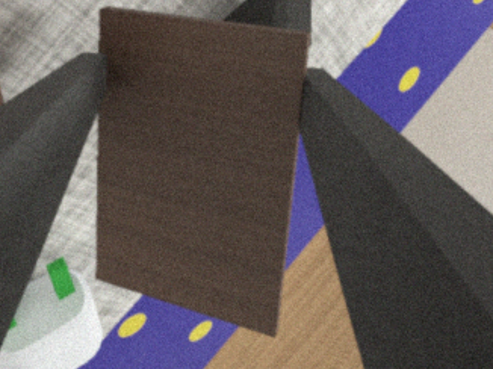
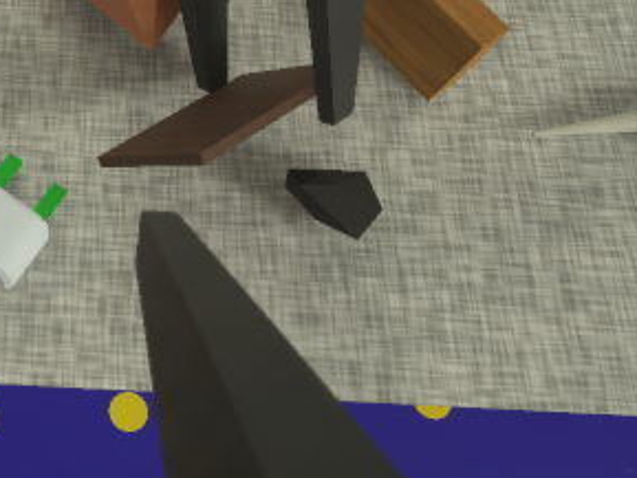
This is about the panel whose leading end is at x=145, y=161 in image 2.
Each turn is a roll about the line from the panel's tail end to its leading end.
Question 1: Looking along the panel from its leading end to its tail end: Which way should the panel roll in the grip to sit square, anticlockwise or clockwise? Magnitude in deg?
18 degrees clockwise
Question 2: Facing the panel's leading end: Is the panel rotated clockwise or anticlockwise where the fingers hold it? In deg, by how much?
18 degrees anticlockwise
